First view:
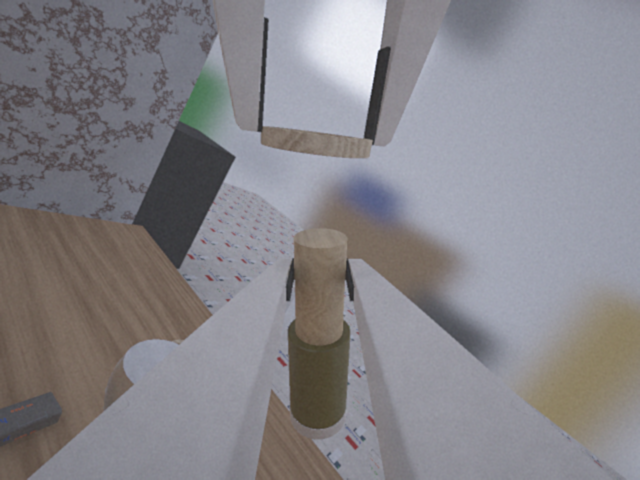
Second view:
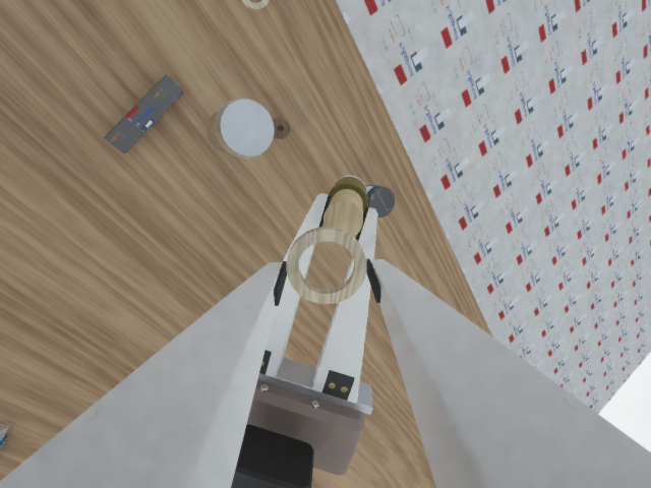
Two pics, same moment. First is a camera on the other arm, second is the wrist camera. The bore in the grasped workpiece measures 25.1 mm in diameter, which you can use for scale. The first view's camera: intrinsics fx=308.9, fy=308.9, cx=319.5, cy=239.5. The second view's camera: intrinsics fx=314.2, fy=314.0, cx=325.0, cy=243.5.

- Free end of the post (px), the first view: [320, 237]
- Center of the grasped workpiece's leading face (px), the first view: [315, 150]
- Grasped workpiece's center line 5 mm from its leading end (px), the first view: [317, 134]
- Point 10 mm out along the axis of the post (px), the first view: [320, 214]
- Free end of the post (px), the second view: [343, 220]
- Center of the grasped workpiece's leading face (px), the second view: [326, 263]
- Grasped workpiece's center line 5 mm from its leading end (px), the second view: [326, 268]
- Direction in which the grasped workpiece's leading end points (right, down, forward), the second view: [-0.01, -0.31, 0.95]
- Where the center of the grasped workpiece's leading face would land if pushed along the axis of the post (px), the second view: [333, 240]
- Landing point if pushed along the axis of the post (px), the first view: [314, 250]
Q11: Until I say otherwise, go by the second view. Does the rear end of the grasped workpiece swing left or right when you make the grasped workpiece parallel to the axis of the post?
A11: Left
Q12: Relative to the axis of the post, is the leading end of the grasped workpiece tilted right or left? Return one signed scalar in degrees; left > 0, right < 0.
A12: 6
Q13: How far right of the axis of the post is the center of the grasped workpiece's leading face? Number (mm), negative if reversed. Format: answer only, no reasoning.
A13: -2.6
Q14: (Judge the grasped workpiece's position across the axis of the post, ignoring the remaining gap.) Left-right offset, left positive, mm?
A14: 2.6 mm
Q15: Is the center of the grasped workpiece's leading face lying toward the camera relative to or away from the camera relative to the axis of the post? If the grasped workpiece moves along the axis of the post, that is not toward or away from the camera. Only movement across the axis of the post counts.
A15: Away
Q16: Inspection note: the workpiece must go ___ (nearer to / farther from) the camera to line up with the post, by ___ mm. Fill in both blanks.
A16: Nearer to, 12.7 mm
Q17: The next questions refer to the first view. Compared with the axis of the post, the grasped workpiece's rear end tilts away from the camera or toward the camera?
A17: Away
